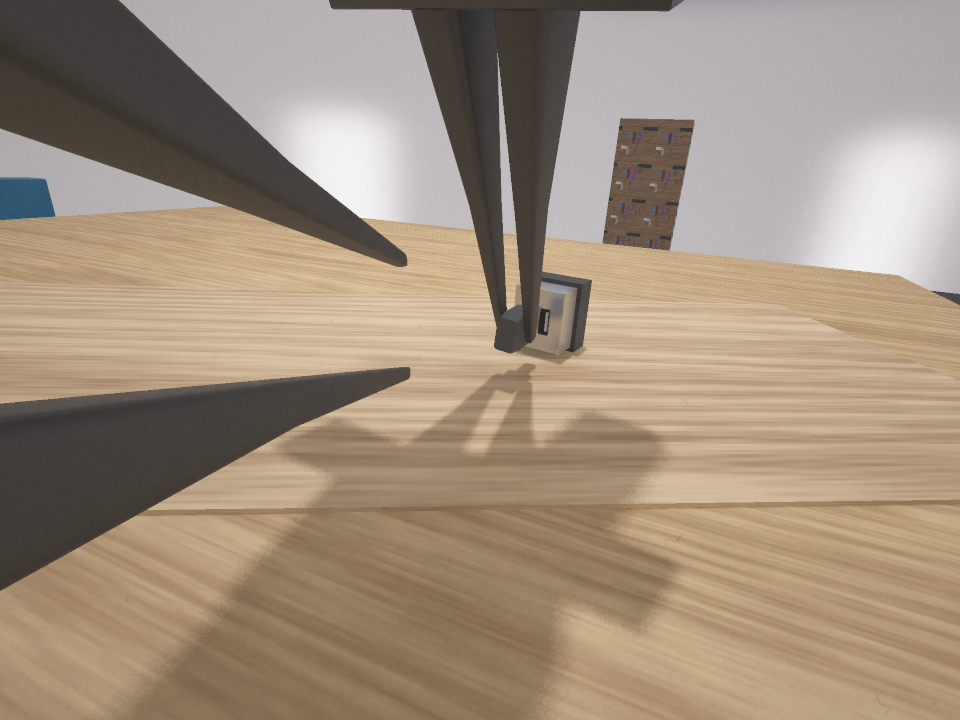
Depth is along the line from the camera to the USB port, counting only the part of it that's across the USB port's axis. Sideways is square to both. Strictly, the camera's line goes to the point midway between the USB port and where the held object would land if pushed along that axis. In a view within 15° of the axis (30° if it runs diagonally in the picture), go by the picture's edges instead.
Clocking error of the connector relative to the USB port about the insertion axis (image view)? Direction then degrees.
CW 5 deg

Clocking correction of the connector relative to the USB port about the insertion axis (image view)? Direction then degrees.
CCW 5 deg

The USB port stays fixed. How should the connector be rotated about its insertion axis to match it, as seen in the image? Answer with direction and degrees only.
counterclockwise 5 degrees

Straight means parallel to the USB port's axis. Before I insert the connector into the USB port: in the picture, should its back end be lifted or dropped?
Lifted

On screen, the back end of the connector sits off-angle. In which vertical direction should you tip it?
Up

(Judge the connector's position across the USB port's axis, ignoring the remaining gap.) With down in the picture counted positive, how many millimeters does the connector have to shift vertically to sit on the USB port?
4.2 mm

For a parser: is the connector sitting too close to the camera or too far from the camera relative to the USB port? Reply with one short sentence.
It is too close to the camera.

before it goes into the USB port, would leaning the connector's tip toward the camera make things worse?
no
